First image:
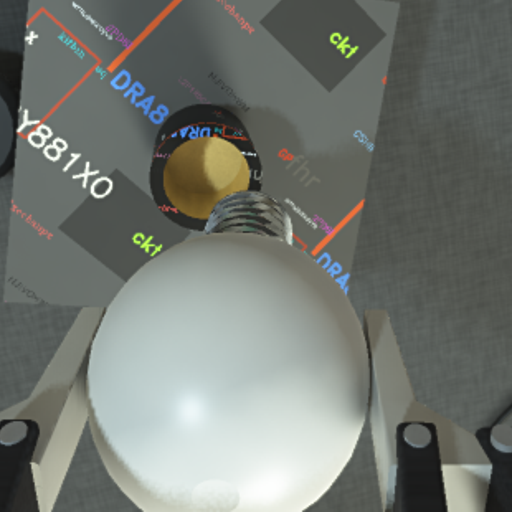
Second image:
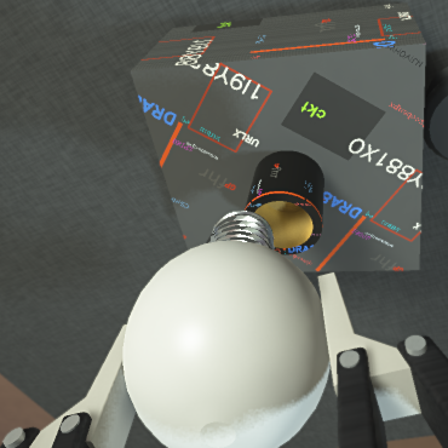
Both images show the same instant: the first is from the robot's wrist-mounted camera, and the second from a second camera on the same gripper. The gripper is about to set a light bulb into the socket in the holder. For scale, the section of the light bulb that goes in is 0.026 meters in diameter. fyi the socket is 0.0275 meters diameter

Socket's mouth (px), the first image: [206, 178]
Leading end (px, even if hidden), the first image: [249, 226]
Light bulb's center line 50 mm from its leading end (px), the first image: [235, 339]
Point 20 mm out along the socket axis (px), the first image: [209, 198]
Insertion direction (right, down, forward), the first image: [-0.17, -0.20, 0.96]
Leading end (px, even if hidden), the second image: [243, 236]
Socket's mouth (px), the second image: [282, 225]
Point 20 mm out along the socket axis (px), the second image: [276, 257]
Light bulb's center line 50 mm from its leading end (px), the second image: [232, 319]
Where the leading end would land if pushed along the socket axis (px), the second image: [249, 211]
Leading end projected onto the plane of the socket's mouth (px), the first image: [244, 207]

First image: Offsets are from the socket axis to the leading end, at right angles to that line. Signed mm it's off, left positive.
-9.8 mm

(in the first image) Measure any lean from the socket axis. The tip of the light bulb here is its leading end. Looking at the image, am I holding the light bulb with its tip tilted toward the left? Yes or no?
No

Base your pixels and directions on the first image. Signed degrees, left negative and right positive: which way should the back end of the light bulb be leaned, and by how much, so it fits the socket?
+11°

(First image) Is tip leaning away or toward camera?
toward

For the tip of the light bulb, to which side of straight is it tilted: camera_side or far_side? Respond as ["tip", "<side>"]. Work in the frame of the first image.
["tip", "camera_side"]

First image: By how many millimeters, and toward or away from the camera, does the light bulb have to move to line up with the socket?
12.6 mm toward the camera.

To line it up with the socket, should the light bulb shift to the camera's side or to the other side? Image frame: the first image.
the camera's side
